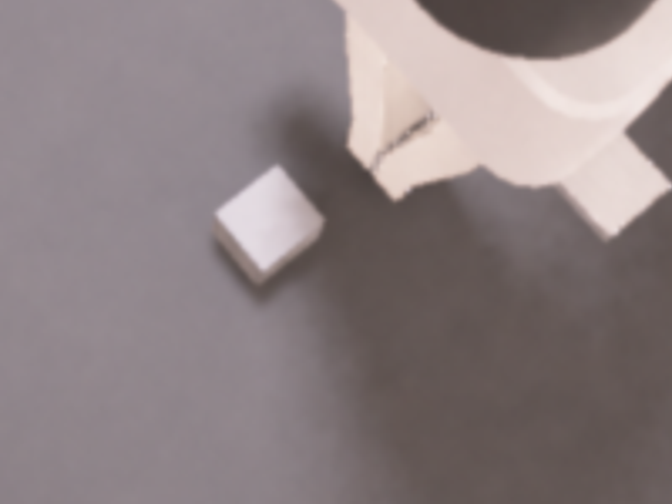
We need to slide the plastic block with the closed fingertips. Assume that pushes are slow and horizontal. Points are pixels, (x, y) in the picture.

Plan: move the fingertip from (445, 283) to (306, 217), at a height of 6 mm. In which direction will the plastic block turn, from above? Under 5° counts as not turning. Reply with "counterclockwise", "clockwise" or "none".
counterclockwise
